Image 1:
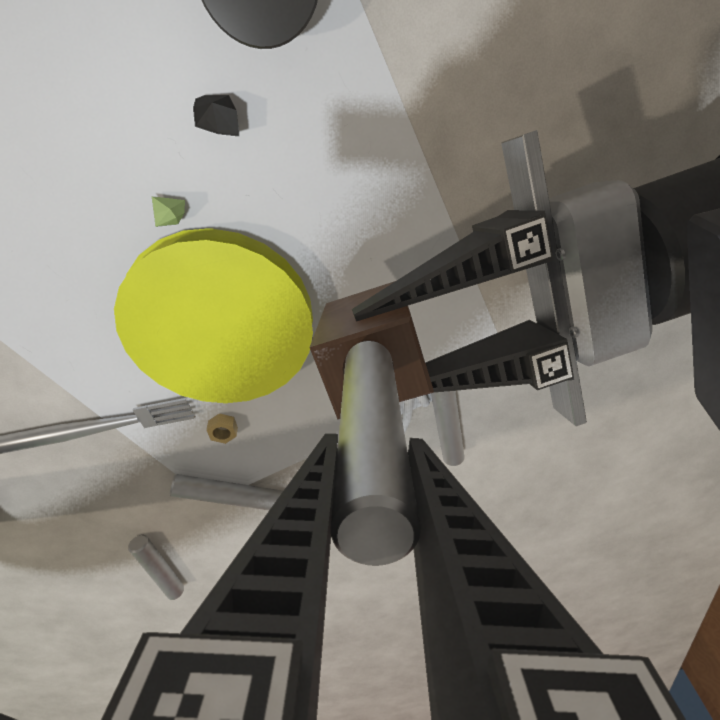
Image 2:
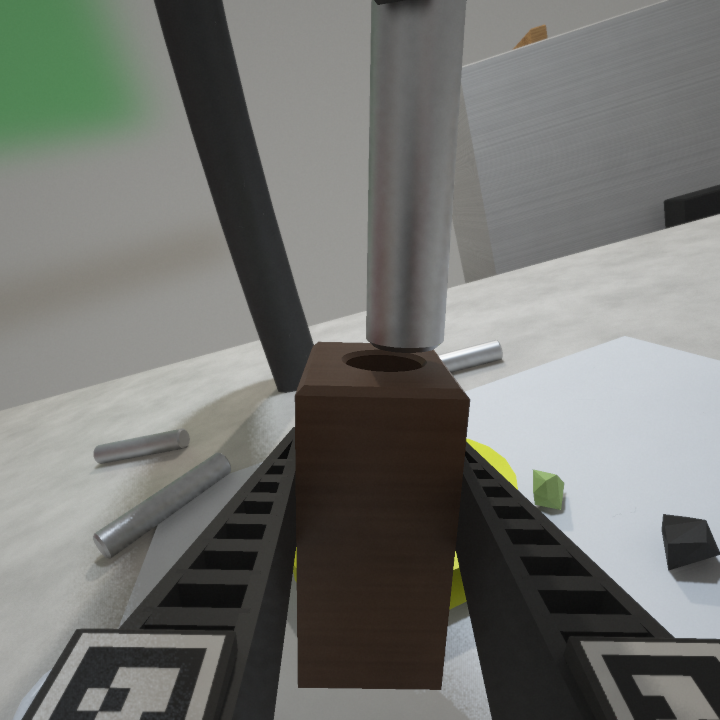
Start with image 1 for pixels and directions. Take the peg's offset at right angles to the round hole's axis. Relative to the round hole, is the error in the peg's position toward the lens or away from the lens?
Toward the lens

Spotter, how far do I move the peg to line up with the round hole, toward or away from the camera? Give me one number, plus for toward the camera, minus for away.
-4.7 mm

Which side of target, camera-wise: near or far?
Near.
